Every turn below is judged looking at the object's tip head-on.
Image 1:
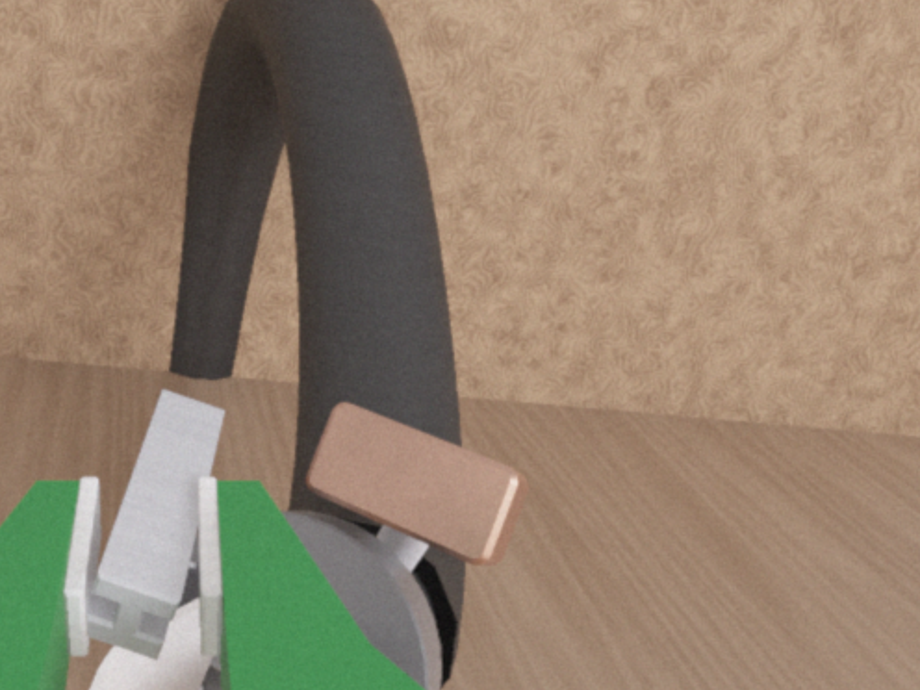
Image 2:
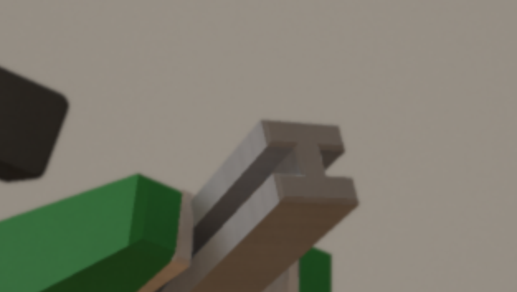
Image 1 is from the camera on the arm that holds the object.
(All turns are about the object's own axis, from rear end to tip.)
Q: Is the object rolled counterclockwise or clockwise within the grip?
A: counterclockwise
